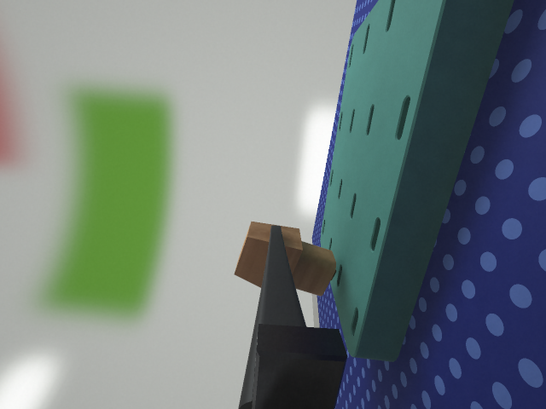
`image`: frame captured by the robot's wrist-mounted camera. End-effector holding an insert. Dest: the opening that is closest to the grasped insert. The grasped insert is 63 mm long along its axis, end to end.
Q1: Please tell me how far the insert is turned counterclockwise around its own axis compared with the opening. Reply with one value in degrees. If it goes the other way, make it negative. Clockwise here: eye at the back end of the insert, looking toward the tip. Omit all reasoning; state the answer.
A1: -2
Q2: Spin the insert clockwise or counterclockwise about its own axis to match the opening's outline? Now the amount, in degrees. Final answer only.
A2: 2 degrees counterclockwise
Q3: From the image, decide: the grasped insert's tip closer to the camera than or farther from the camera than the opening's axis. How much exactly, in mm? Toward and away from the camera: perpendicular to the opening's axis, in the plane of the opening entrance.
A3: Hard to tell from this view: somewhere between 3.0 mm closer and 9.0 mm farther. A closer look or another angle would help.
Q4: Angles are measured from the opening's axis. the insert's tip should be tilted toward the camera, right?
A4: yes
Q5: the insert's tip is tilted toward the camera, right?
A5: no
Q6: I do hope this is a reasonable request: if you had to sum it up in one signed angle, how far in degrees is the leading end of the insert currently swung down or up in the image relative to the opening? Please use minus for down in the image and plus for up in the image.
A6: -10°
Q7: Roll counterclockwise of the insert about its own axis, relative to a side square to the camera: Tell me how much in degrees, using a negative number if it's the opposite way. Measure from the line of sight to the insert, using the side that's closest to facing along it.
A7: -32
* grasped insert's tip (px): (333, 275)
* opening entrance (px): (339, 275)
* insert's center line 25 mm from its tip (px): (298, 264)
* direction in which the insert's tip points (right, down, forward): [0.95, 0.31, 0.09]
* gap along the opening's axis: 3.7 mm
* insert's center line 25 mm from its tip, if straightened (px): (296, 271)
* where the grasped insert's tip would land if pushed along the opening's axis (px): (339, 275)
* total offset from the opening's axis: 0.1 mm
